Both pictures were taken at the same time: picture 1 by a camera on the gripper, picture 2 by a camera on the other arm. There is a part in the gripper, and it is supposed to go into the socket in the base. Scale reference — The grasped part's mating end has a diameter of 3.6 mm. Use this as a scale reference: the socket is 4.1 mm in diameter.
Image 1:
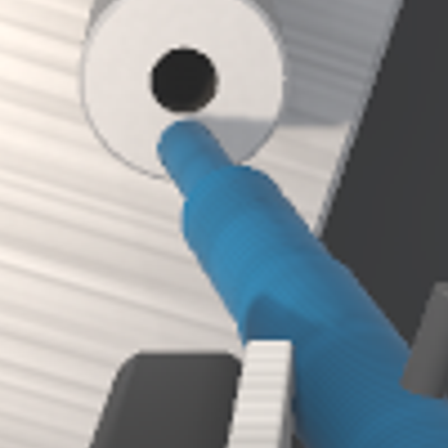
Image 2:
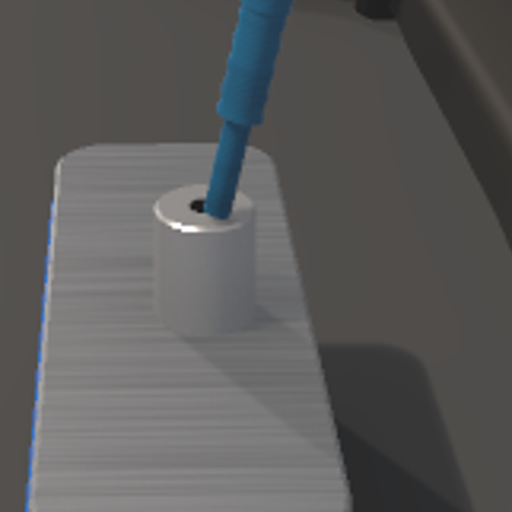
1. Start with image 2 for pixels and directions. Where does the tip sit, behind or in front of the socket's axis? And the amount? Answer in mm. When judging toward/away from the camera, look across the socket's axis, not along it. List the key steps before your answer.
Image 2: tip at (216, 212), socket at (205, 205)
Image 1: tip at (185, 145), socket at (184, 81)
Let g be the gap along the axis, d the offset away from image 2's camera, and s the offset to the right in image 2
s ≈ 1.5 mm
In image 2 it looks -0.8 mm out along the axis: 0.9 g + 0.43 d = -0.8
In image 1 it looks 4.0 mm out along the axis: 0.22 g - 0.9 d + 0.37 s = 4.0
Solving: g = 0.8 mm, d = -3.6 mm
Answer: 3.6 mm in front
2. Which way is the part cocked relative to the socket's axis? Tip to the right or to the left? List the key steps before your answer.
Tip at (216, 212)
20 mm back along its center line: (251, 63)
If it were straight, that would be at (217, 60)
The difference has a component of 34.6 px to the right
At about 7.93 px/mm, that's 34.6 / 7.93 = 4.4 mm
Its tail end leans asin(4.4 / 20) = 13° that way, so its tip points to the left
Answer: Left
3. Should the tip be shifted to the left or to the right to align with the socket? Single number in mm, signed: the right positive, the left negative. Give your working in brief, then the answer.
Tip at (216, 212), socket at (205, 205)
Gap along the axis ≈ 0.9 mm
Pushed straight in, it lands at (216, 218)
Its miss has a component of 11.7 px to the right
Scale that way ≈ 7.78 px/mm
Offset = 11.7 / 7.78 = 1.5 mm
Answer: -1.5
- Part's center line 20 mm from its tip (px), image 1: (263, 259)
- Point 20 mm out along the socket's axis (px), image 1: (185, 162)
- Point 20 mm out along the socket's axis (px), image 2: (205, 56)
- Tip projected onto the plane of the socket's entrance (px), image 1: (184, 142)
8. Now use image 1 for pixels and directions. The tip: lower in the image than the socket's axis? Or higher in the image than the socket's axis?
Lower
